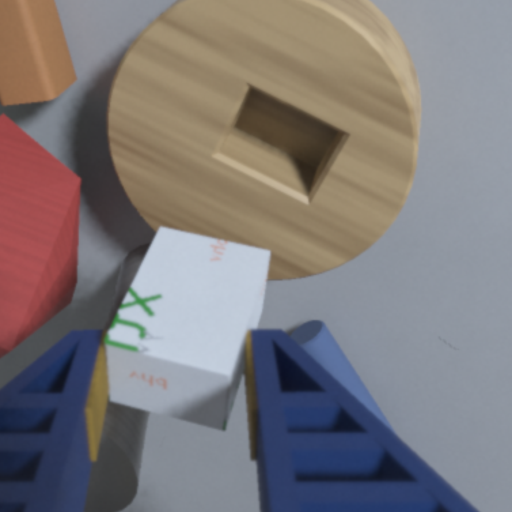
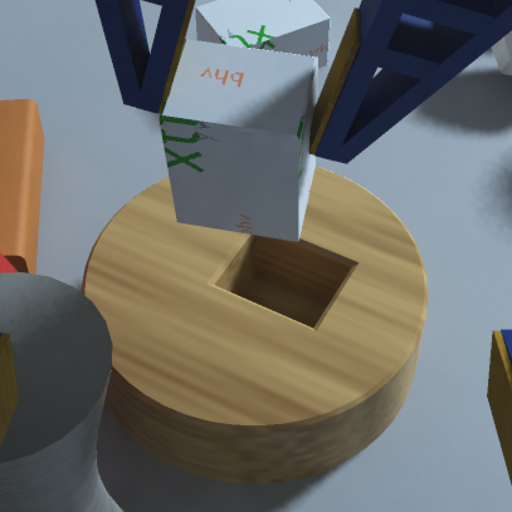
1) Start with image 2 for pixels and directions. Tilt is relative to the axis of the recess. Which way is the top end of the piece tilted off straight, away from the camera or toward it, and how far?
Toward the camera, 9 degrees

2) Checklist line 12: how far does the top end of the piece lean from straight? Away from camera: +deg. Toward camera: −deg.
-9°

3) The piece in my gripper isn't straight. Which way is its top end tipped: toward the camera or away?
Toward the camera.

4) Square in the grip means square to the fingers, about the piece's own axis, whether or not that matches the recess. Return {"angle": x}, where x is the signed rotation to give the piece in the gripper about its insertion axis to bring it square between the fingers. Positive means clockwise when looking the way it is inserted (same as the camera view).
{"angle": -3}

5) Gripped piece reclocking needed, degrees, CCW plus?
+3°

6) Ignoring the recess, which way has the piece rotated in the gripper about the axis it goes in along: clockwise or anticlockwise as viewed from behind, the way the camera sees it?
clockwise

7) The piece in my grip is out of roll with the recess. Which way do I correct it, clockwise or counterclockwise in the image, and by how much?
Clockwise, by 17°.

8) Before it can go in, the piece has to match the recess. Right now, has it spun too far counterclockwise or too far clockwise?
counterclockwise

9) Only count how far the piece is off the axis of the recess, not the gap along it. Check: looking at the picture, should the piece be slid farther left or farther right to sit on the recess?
Farther right

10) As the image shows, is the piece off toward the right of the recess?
No

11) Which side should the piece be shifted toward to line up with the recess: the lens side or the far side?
the far side
